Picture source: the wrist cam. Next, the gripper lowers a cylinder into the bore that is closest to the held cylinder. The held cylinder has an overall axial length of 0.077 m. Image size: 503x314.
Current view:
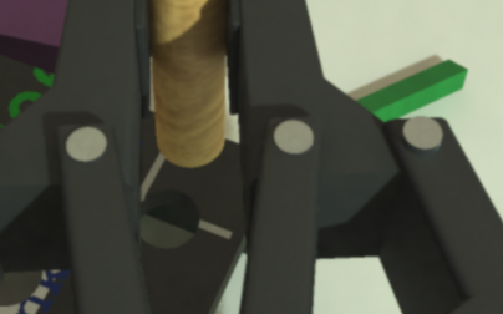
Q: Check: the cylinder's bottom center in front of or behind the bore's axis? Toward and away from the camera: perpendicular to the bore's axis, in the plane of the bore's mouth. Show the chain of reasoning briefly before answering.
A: Bottom at x=190, y=137, bore at x=167, y=218
Gap along the axis ≈ 35.3 mm
Pushed straight in, it lands at x=193, y=239
Its miss has a component of 22.3 px toward the viewer
Scale that way ≈ 4.66 px/mm
Offset = 22.3 / 4.66 = 4.8 mm
Answer: in front

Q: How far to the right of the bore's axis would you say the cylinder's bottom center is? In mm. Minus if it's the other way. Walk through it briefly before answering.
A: Bottom at x=190, y=137, bore at x=167, y=218
Gap along the axis ≈ 35.3 mm
Pushed straight in, it lands at x=193, y=239
Its miss has a component of 25.0 px to the right
Scale that way ≈ 5.14 px/mm
Offset = 25.0 / 5.14 = 4.9 mm
Answer: +4.9
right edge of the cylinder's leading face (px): x=224, y=136
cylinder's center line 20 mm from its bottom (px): x=188, y=66
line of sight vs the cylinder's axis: 33°
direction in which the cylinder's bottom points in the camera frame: [-0.02, 0.68, 0.73]
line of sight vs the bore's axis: 29°
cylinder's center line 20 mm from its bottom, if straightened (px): x=189, y=66
